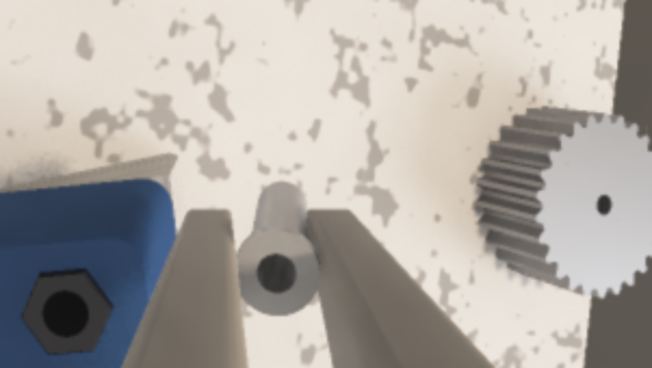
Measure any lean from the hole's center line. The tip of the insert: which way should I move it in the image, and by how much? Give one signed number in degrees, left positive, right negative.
2°
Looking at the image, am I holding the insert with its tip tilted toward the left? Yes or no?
No
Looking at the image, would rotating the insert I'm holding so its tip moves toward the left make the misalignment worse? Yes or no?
No
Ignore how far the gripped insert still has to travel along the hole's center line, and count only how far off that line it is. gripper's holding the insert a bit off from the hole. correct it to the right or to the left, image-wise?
to the left
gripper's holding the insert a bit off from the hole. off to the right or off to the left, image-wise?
to the right
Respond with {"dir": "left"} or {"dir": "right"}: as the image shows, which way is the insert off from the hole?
{"dir": "right"}
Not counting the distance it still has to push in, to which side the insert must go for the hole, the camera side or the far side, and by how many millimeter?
To the far side, 32 mm.
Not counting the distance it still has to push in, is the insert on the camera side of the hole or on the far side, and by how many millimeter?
On the camera side, 32 mm.
